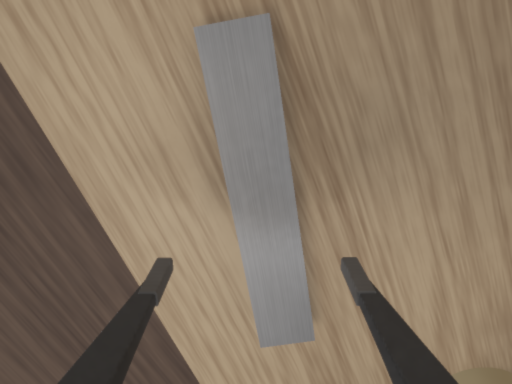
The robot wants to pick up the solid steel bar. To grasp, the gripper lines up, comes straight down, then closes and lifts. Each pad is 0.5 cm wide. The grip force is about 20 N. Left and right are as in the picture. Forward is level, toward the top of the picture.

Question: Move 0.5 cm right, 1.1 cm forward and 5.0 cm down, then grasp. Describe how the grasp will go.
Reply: It's held firmly, and lifts cleanly.

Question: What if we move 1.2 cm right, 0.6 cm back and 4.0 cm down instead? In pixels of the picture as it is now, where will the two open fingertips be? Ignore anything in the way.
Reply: (208, 238) and (343, 238)

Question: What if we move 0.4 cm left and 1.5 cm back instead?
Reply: (168, 289) and (330, 289)

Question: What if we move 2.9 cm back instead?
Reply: (177, 312) and (335, 311)
